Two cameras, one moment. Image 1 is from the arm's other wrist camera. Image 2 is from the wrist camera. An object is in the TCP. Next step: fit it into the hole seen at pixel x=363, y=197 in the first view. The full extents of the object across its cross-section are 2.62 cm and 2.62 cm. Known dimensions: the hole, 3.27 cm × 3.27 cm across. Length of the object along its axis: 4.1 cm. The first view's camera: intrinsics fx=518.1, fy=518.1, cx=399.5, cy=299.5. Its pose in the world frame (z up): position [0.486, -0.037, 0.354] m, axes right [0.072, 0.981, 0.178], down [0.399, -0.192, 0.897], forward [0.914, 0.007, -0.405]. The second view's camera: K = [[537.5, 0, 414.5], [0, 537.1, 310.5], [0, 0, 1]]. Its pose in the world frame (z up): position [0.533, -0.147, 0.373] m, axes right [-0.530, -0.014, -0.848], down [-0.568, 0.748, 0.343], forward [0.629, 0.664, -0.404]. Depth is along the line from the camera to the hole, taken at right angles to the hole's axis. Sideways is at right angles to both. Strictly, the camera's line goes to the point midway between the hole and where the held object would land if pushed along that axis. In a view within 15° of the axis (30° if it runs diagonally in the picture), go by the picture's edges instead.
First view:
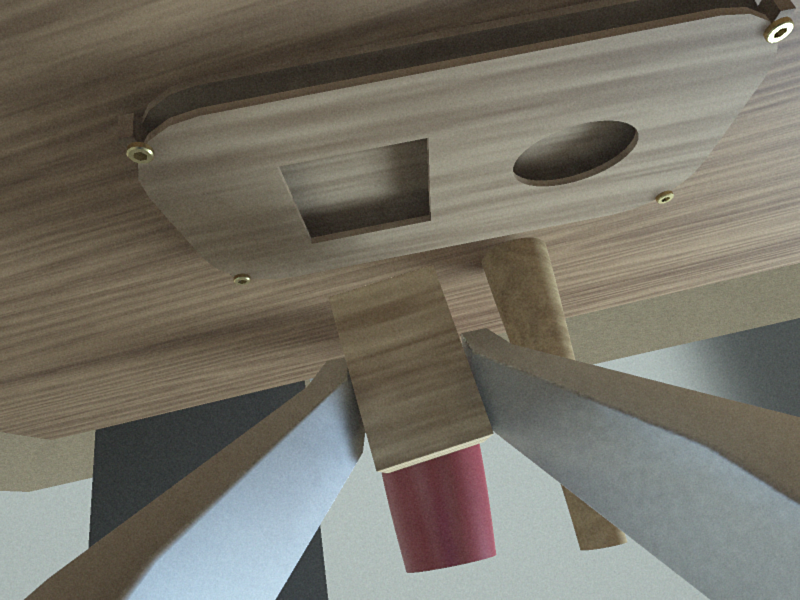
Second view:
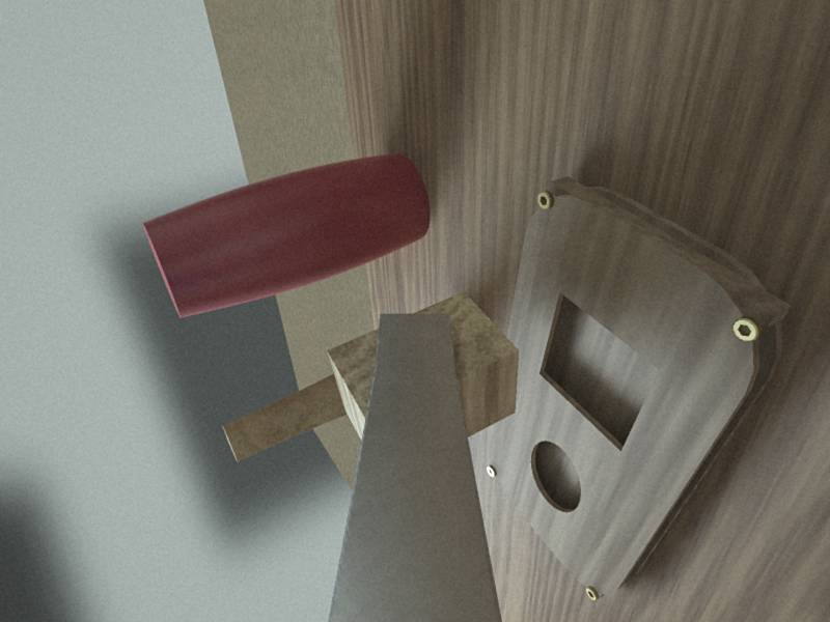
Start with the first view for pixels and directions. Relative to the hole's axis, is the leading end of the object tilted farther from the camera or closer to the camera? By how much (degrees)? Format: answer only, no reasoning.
Closer, 4 degrees
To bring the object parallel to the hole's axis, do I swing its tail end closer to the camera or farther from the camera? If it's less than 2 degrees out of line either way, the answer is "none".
Closer
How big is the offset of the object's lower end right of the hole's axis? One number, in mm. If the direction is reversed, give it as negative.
1.1
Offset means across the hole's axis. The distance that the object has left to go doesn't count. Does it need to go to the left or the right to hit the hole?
left
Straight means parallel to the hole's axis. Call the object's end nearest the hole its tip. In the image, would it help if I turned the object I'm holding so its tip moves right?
Yes
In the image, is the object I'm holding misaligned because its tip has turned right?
No
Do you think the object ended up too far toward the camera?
No
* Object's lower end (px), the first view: (386, 298)
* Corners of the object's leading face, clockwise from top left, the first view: (328, 297), (433, 264), (434, 300), (346, 327)
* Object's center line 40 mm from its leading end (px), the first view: (434, 450)
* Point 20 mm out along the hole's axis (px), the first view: (376, 269)
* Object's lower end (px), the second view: (489, 352)
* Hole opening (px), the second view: (590, 372)
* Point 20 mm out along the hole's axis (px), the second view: (534, 402)
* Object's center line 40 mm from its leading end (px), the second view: (359, 414)
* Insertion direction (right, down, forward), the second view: [0.85, -0.34, 0.40]
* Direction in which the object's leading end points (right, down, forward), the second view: [0.88, -0.38, 0.28]
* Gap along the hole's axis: 18.3 mm
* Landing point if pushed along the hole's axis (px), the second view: (538, 328)
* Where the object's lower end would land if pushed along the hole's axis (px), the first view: (375, 239)
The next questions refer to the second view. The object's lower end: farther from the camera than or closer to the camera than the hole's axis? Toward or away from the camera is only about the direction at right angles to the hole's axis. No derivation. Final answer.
Farther
